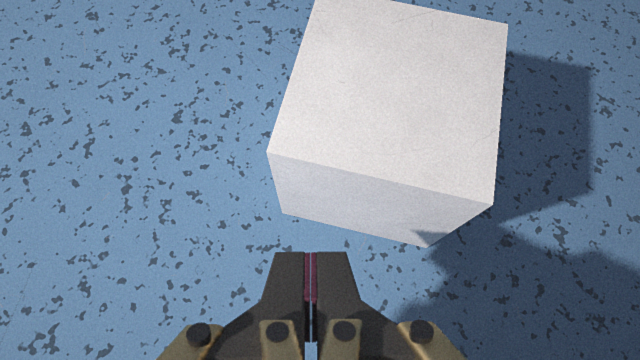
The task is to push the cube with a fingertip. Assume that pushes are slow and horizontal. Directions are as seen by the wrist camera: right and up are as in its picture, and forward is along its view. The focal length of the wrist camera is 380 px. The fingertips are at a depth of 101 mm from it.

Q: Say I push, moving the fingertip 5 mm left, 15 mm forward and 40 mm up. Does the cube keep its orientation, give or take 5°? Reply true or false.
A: false

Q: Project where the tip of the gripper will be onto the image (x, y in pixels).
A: (297, 129)

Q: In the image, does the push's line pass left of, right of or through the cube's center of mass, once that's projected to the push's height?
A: Left of it

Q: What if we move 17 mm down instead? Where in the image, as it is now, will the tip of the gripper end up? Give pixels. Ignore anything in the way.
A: (310, 336)

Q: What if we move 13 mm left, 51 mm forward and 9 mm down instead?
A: (282, 264)

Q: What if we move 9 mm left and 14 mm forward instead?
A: (283, 261)

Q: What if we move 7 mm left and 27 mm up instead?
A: (286, 173)
